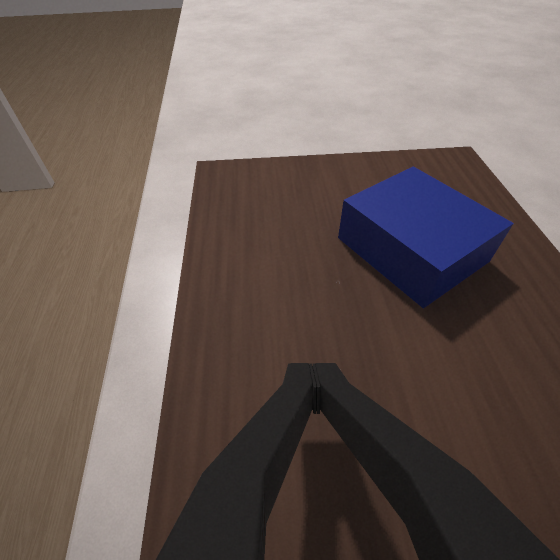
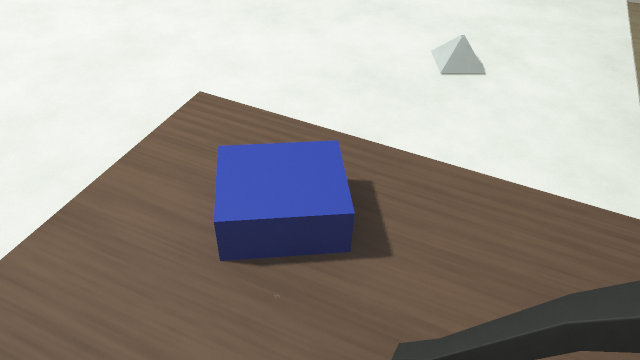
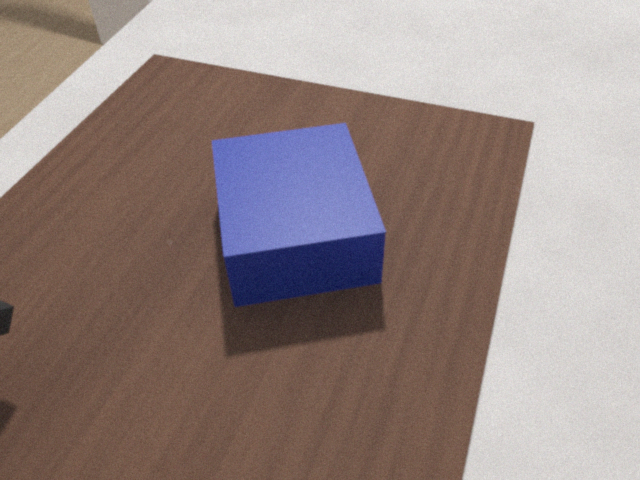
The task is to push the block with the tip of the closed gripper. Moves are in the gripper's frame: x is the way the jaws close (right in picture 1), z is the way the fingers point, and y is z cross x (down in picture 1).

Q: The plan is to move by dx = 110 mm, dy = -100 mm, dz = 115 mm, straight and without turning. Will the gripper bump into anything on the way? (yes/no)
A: yes

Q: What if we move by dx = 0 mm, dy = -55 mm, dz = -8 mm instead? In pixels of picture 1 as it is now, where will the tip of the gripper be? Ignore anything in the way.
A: (314, 226)

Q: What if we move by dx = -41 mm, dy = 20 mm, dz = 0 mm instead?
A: (203, 425)

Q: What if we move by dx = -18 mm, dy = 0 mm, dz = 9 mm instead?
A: (265, 366)
